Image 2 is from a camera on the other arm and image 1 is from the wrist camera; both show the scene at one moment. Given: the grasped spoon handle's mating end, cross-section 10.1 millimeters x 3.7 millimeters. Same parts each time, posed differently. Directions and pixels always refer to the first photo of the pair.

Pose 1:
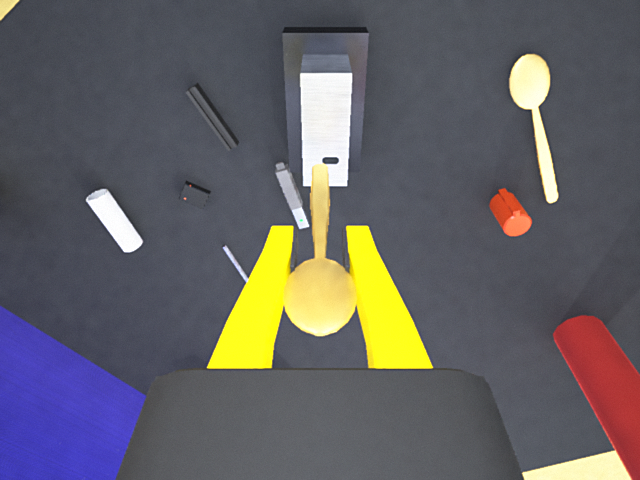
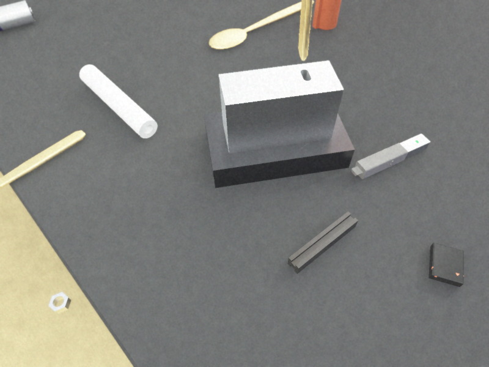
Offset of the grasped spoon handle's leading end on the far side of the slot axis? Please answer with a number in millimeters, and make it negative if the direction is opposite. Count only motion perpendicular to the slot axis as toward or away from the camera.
-6
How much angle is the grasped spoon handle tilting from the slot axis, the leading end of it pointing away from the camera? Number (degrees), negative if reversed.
2.5
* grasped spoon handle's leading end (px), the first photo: (320, 165)
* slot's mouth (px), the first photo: (330, 160)
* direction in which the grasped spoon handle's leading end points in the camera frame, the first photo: [0.00, -0.57, 0.82]
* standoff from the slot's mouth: 19 mm

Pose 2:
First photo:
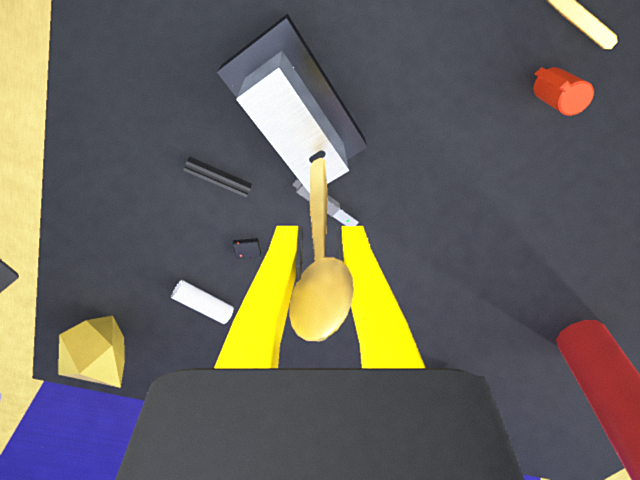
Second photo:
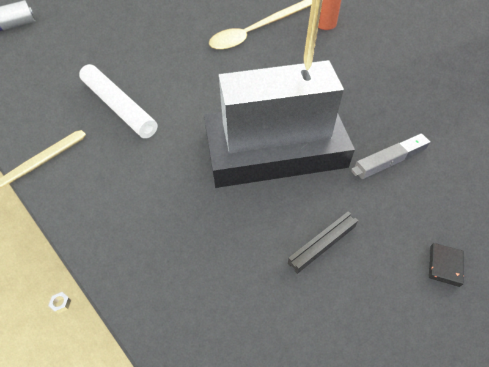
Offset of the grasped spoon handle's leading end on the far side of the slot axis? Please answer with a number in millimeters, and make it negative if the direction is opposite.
0
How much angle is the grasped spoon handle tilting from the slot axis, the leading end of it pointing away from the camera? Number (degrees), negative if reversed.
-0.9
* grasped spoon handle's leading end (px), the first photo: (317, 160)
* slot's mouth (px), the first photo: (317, 156)
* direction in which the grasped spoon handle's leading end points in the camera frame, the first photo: [-0.01, -0.61, 0.80]
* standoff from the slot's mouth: 6 mm

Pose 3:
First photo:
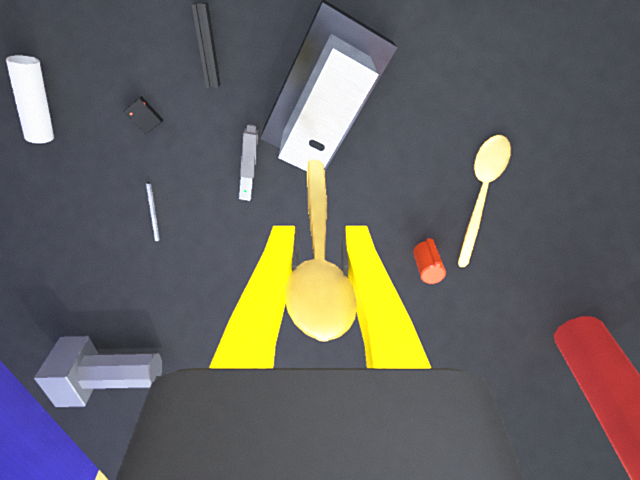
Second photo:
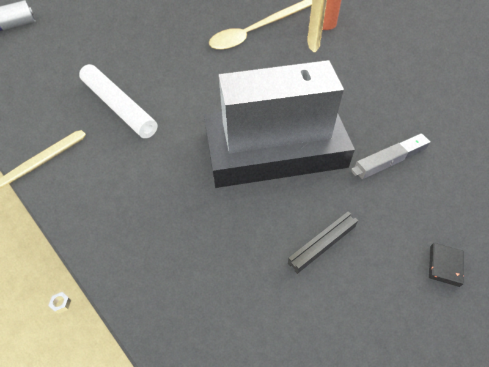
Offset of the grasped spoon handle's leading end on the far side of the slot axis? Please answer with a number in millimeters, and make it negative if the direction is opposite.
2
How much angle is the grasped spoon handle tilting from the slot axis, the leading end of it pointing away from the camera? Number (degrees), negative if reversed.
-0.6
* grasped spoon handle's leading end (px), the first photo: (315, 160)
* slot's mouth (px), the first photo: (316, 145)
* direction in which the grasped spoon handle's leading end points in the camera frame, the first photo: [-0.03, -0.61, 0.79]
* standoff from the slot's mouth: 18 mm
